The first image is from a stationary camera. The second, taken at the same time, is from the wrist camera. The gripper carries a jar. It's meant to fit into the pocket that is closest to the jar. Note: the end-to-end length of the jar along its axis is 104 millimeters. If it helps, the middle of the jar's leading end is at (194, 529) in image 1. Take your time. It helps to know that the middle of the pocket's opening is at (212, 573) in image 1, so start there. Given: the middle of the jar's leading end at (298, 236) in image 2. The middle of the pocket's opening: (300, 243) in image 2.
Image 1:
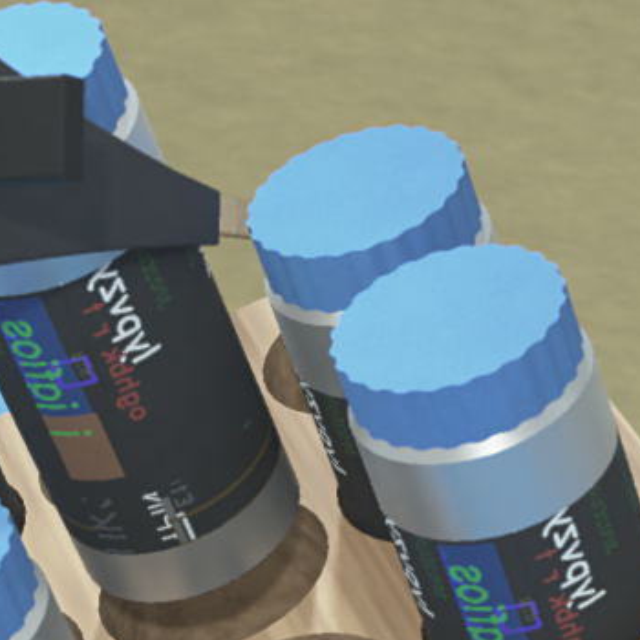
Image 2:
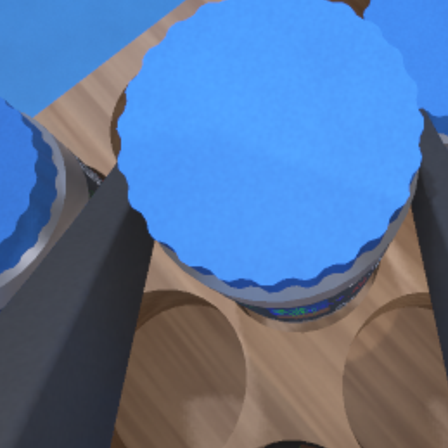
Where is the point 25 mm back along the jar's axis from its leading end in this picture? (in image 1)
(149, 428)
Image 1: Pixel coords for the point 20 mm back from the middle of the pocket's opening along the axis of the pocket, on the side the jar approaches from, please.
(178, 491)
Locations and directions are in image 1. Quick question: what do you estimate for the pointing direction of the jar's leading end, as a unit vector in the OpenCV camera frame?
[0.30, 0.75, 0.59]
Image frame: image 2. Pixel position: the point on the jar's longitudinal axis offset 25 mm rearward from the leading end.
(294, 220)
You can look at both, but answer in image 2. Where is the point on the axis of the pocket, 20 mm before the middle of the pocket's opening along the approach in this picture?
(296, 229)
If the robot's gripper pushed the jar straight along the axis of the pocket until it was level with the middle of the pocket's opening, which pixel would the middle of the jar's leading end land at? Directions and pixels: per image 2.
(300, 243)
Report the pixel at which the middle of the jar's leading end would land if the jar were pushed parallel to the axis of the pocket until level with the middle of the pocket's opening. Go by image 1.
(212, 573)
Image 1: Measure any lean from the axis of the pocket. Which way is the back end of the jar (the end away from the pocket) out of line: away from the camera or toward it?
Toward it
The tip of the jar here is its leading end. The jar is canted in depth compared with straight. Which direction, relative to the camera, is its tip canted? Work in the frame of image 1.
Away from the camera
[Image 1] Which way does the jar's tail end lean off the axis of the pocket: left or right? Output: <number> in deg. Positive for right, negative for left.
-1
